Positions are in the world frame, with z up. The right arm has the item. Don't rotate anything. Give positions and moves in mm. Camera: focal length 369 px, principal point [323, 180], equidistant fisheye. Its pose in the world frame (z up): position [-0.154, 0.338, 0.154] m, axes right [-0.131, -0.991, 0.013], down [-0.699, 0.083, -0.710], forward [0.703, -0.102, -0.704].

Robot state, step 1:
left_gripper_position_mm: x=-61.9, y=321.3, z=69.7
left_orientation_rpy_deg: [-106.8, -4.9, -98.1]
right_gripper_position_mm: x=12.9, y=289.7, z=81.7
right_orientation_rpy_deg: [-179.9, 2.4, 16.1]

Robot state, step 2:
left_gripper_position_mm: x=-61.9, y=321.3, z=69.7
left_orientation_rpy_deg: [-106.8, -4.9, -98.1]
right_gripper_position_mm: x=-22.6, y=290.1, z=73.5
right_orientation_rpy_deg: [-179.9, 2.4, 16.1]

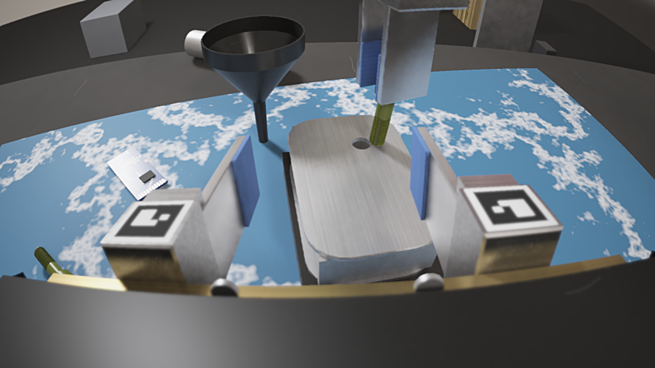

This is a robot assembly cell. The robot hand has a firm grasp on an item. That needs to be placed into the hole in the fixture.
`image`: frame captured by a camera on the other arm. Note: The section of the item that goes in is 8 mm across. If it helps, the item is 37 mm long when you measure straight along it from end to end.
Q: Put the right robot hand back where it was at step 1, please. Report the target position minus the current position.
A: x=35.5, y=-0.4, z=8.2
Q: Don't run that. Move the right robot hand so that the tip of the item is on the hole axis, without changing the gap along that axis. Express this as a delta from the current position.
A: x=-0.5, y=7.8, z=0.0
